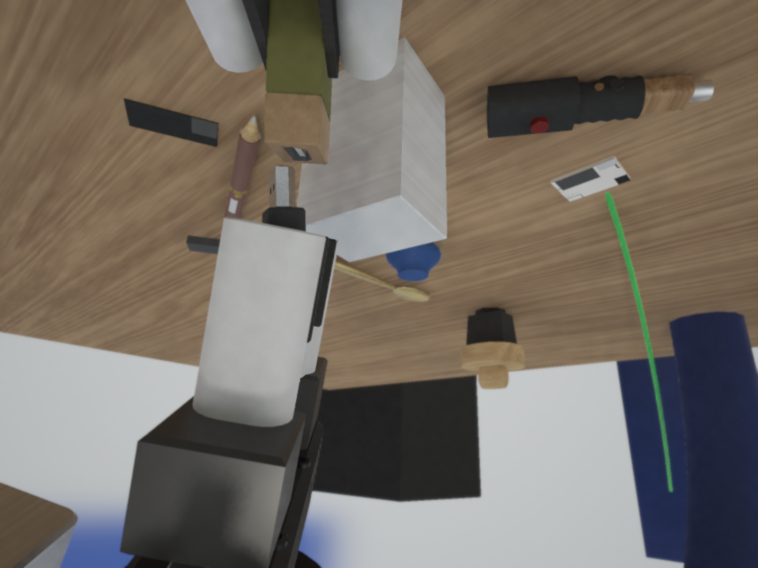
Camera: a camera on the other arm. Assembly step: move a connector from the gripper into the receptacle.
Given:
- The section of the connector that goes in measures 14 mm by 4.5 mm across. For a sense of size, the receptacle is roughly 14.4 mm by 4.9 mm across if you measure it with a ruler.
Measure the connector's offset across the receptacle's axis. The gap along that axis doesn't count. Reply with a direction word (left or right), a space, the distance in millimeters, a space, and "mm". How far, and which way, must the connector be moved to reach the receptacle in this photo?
right 3.8 mm

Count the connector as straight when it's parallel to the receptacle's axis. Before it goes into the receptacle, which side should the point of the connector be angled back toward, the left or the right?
It should be angled back toward the right.

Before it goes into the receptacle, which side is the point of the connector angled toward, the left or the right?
It's angled toward the left.

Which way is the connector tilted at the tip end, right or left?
Left
